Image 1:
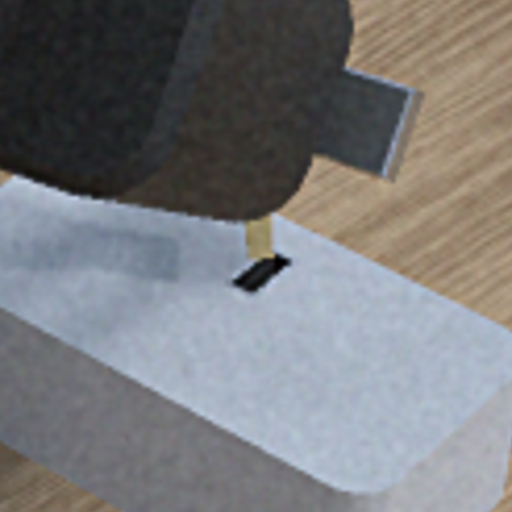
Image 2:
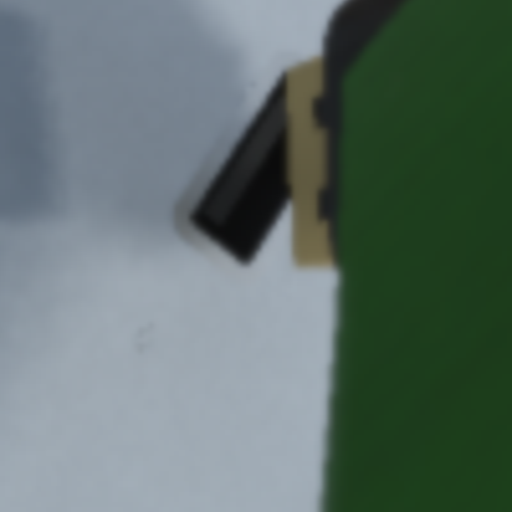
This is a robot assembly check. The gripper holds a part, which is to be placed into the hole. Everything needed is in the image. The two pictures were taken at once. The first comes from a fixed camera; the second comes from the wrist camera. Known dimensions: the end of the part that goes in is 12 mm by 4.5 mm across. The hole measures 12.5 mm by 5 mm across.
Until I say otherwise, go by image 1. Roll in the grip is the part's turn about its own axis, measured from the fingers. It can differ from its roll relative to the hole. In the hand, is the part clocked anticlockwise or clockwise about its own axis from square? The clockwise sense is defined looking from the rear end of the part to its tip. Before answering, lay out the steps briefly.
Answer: Across its tip, its midline runs from (247, 238) to (272, 236)
Square in the fingers, that would run from (248, 234) to (271, 240)
So it's rolled about 28° anticlockwise
Answer: Anticlockwise

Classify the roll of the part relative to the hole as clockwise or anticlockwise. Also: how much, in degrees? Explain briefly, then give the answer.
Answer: Across its tip, its midline runs from (247, 238) to (272, 236)
Matched to the hole, that would run from (249, 233) to (270, 241)
So it's rolled about 37° anticlockwise
Answer: Anticlockwise, 37°

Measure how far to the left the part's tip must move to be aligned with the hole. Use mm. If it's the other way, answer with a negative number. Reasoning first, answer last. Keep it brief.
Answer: Tip at (260, 237), hole at (261, 272)
Gap along the axis ≈ 9.2 mm
Pushed straight in, it lands at (256, 277)
Its miss has a component of 4.7 px to the left
Scale that way ≈ 5.61 px/mm
Offset = 4.7 / 5.61 = 0.8 mm
Answer: -0.8

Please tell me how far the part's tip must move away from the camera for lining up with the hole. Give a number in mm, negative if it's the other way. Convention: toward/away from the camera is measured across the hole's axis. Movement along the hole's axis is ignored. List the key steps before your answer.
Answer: Image 1: tip at (260, 237), hole at (261, 272)
Image 2: tip at (324, 167), hole at (267, 165)
Let g be the gap along the axis, d the offset away from image 1's camera, and s the offset to the right in image 1
s ≈ -0.8 mm
In image 1 it looks 6.2 mm out along the axis: 0.78 g + 0.63 d = 6.2
In image 2 it looks 1.1 mm across the axis (down is positive): -0.93 d + 0.36 s = 1.1
Solving: g = 9.2 mm, d = -1.5 mm
Answer: +1.5

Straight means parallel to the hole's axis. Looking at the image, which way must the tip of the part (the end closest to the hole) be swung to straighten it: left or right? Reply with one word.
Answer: left

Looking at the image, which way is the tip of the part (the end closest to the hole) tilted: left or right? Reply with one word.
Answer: right
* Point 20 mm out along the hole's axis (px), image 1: (269, 184)
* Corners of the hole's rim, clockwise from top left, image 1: (229, 283), (270, 250), (293, 261), (252, 295)
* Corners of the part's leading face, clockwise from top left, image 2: (285, 66), (355, 67), (363, 267), (292, 269)
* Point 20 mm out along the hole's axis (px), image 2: (428, 114)
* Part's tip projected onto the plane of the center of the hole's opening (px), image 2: (255, 188)
